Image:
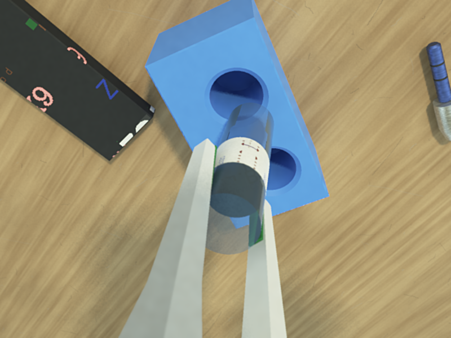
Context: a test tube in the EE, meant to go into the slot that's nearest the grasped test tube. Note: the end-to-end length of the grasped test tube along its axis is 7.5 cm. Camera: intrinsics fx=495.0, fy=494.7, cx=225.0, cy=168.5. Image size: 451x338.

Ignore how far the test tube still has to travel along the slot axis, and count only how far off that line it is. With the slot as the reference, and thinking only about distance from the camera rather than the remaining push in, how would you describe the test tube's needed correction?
Closer to the camera
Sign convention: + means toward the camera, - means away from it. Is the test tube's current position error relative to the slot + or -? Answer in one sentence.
The error is -.
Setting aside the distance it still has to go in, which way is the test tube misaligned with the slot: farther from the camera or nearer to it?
Farther
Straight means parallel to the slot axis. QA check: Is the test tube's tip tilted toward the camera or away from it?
The tip is tilted 7° away from the camera.
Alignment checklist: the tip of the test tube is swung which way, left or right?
right
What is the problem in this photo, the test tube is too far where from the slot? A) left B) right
B
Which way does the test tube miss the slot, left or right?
right
